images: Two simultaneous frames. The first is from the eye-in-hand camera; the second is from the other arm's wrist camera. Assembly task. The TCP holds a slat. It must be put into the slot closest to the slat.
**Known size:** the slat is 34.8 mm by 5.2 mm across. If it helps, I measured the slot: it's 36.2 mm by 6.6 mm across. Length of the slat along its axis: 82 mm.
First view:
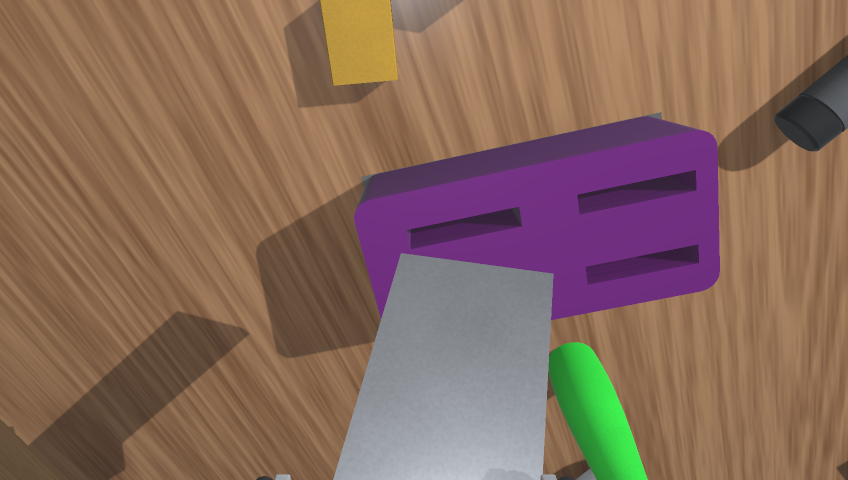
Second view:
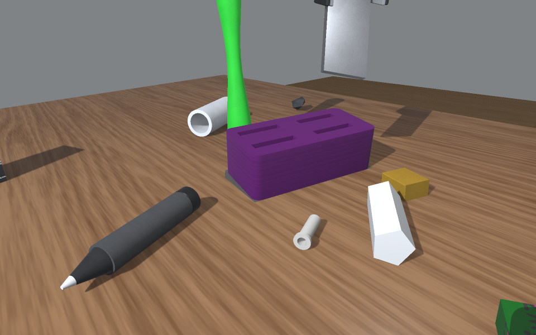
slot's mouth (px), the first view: (463, 228)
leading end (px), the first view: (475, 269)
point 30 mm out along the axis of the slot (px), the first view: (473, 264)
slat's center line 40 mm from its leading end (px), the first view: (444, 442)
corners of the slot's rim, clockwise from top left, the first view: (405, 230), (519, 206), (522, 226), (410, 249)
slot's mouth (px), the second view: (333, 128)
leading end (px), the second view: (343, 75)
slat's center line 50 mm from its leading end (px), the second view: (347, 9)
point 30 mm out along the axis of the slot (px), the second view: (337, 92)
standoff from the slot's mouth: 44 mm
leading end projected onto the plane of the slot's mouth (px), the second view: (337, 130)
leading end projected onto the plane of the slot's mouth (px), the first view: (460, 213)

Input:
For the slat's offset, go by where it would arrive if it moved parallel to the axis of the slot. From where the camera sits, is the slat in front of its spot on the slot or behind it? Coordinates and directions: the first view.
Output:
in front

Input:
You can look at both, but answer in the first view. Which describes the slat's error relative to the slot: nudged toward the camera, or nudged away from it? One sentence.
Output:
It's nudged toward the camera.

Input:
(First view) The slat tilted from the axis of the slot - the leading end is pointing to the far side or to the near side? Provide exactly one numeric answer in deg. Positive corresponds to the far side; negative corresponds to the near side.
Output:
-26.2

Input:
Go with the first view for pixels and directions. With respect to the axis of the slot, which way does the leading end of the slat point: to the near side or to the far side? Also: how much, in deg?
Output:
near side, 26.2 degrees

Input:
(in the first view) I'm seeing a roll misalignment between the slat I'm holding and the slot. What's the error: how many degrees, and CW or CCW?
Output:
12.6° CW

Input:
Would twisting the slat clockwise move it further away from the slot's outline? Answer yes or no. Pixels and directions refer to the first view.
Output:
Yes

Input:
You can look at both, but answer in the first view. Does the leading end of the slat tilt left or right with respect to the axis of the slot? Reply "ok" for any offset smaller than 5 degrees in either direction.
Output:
right

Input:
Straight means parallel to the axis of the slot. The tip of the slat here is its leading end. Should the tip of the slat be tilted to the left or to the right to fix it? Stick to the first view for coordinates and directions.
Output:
The tip should be tilted to the left.

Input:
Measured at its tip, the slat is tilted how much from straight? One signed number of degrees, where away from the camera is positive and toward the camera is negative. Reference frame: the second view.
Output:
-32.3°
